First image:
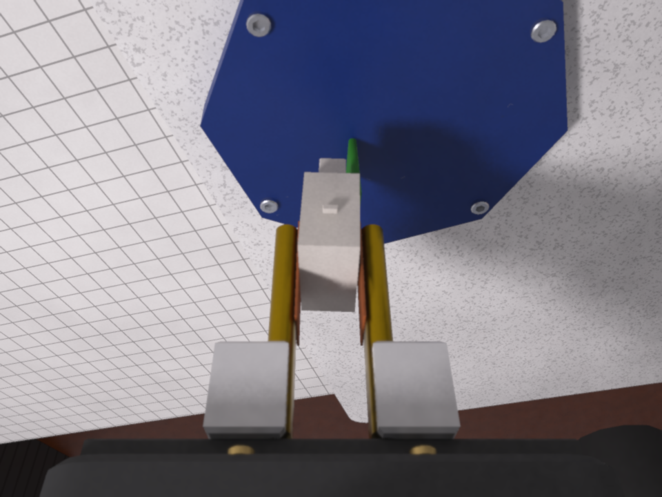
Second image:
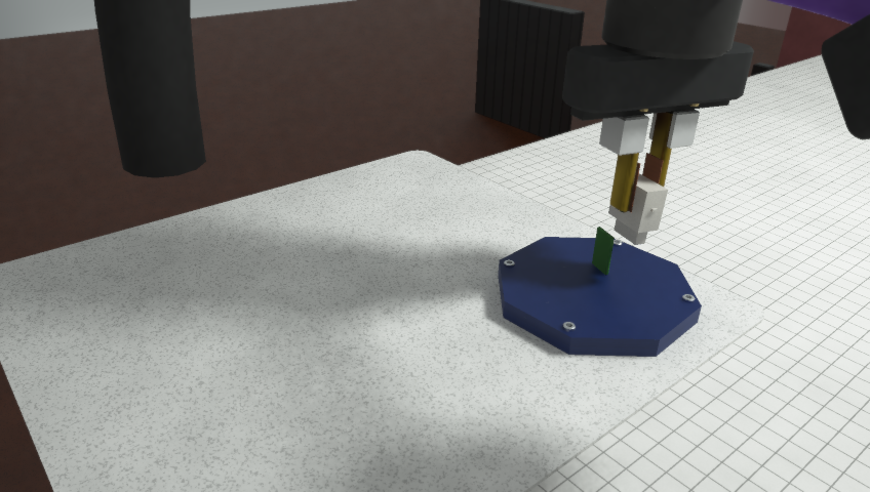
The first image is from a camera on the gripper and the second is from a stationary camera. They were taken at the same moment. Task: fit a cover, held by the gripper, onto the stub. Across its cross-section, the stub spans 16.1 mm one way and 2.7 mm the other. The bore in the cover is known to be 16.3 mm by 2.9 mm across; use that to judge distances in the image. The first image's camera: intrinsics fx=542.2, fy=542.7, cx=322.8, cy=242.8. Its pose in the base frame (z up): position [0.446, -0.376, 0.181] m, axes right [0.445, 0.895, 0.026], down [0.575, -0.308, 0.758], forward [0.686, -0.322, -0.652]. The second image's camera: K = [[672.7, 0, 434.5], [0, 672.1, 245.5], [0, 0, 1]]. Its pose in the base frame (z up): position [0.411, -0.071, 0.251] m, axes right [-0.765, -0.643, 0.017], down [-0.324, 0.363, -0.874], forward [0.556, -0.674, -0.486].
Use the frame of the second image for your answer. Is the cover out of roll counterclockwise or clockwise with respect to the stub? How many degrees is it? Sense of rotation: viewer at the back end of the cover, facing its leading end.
counterclockwise, 2.0 degrees

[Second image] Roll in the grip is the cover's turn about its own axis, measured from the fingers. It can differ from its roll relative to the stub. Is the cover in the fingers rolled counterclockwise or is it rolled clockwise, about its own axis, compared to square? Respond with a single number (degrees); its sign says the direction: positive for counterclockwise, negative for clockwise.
0.0

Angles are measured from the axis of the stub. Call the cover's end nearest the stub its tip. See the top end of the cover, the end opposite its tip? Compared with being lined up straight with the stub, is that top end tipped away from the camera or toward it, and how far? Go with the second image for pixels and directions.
Away from the camera, 2.8 degrees.

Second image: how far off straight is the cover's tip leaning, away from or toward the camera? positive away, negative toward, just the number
-2.8°

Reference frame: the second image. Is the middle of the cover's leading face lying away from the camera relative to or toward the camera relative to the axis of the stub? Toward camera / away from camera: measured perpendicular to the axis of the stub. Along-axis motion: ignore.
toward
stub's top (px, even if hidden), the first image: [355, 210]
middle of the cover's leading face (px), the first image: [332, 184]
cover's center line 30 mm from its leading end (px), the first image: [329, 263]
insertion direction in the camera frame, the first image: [-0.03, -0.76, 0.65]
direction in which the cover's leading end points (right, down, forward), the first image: [0.04, -0.76, 0.65]
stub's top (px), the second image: [605, 231]
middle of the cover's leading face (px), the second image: [629, 236]
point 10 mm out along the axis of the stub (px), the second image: [608, 217]
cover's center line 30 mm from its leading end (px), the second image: [639, 190]
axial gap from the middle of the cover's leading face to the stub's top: 1.2 mm
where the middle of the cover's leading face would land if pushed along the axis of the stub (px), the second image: [628, 238]
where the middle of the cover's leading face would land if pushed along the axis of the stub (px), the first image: [332, 182]
